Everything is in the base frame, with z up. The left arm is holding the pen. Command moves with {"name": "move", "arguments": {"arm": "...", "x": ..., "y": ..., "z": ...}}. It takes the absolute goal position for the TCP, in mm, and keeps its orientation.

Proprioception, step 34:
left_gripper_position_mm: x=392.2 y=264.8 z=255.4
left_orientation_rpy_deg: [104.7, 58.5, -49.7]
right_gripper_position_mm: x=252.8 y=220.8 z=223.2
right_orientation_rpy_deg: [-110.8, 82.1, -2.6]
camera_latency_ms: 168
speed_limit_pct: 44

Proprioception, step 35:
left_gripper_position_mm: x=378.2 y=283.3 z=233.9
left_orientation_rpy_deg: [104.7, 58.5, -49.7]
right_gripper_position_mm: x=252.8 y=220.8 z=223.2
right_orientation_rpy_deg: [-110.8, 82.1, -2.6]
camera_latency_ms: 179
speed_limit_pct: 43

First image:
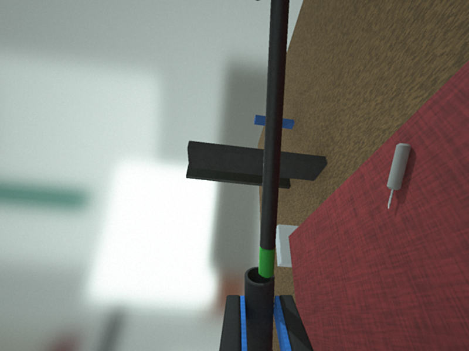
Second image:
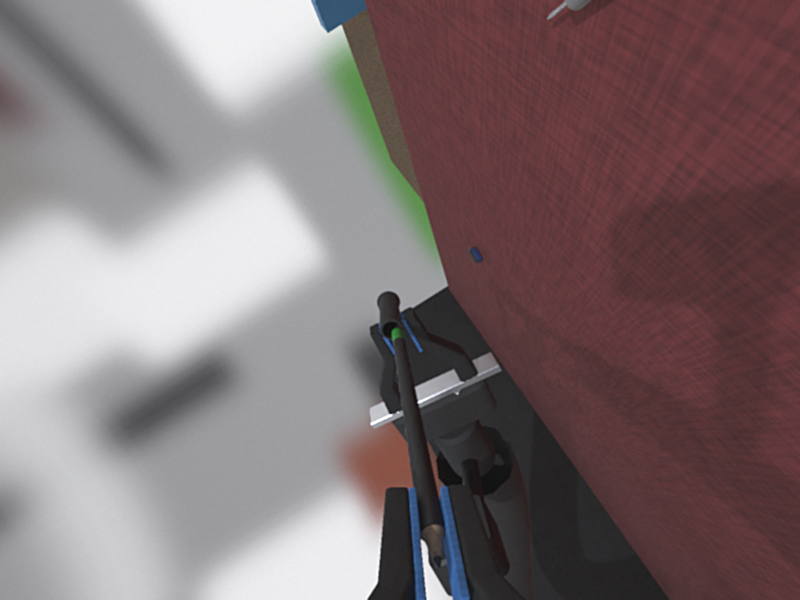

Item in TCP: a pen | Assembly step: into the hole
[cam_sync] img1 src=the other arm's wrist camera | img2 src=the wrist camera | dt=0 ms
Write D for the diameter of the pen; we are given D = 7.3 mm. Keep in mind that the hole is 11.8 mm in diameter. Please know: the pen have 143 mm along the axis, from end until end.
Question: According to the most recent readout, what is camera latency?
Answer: 179 ms
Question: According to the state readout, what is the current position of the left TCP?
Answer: x=378.2 y=283.3 z=233.9
